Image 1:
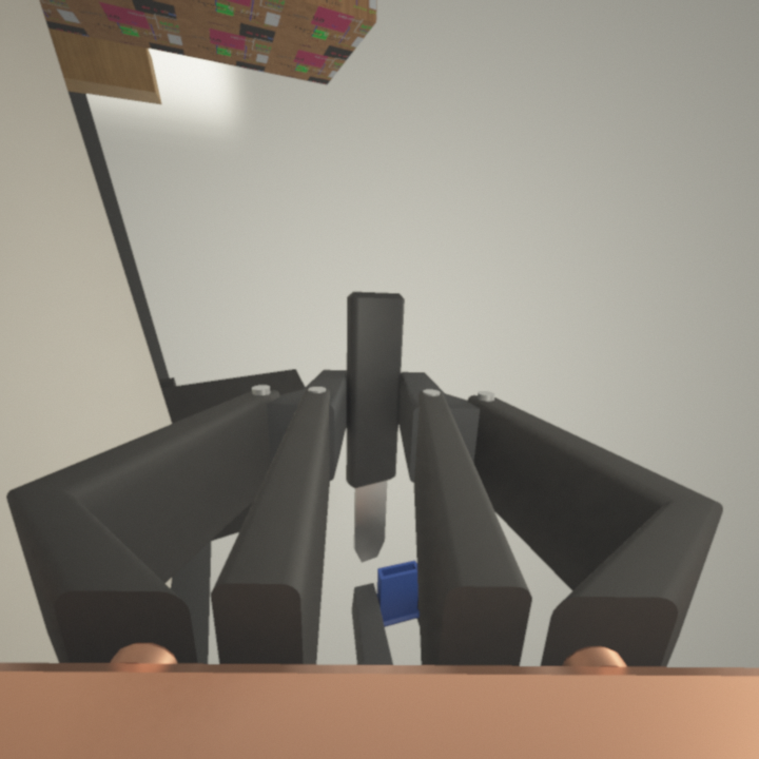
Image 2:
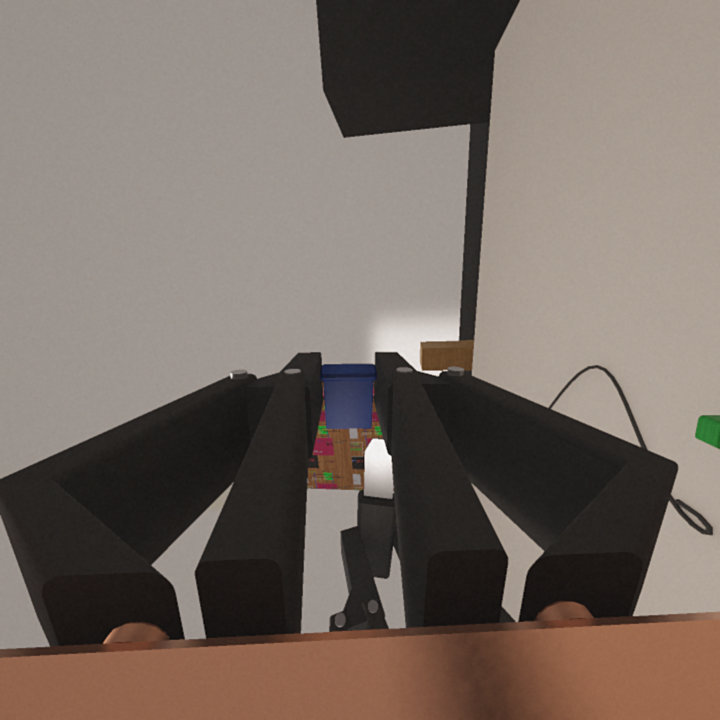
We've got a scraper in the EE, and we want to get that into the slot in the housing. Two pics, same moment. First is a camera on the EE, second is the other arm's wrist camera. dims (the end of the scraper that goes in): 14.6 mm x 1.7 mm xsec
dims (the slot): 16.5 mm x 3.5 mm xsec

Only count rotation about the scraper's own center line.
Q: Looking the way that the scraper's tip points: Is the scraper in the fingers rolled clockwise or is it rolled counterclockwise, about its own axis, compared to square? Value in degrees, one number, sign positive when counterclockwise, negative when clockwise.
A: 25
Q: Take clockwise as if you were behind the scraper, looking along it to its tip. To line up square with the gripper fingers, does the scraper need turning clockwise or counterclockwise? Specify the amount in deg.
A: 25° clockwise
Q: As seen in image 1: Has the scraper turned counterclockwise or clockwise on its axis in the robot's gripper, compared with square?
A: Counterclockwise
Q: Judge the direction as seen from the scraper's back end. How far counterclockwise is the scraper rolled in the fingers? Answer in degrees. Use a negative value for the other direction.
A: 25
